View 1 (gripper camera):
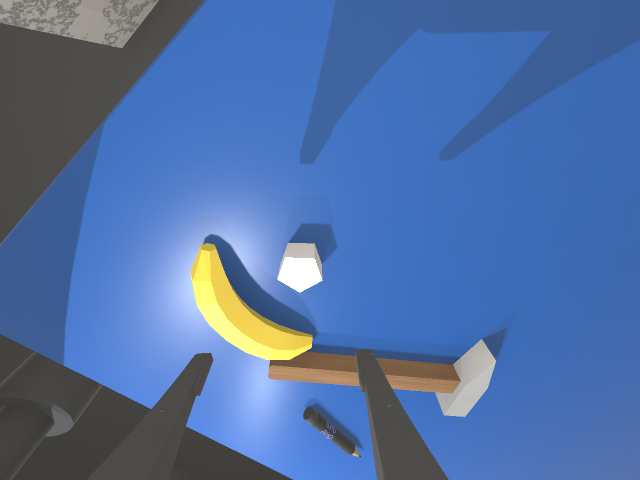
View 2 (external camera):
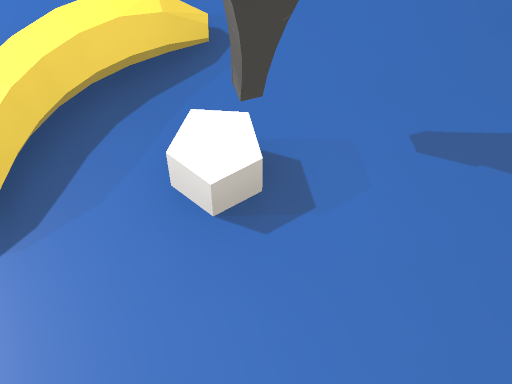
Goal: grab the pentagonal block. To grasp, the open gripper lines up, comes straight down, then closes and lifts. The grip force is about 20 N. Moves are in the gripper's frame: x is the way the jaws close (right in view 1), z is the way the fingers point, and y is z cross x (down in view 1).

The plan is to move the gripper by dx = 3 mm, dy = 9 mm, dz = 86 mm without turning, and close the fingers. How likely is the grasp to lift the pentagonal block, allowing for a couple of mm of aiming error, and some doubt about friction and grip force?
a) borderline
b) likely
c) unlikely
a

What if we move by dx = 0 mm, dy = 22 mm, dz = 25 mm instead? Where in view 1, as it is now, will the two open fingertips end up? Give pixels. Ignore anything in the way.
(233, 344) and (348, 341)

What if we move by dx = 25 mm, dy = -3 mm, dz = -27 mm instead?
(248, 404) and (422, 400)

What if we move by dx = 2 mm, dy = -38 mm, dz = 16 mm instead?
(210, 279) and (359, 276)

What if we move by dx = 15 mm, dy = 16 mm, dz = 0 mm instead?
(246, 374) and (380, 370)
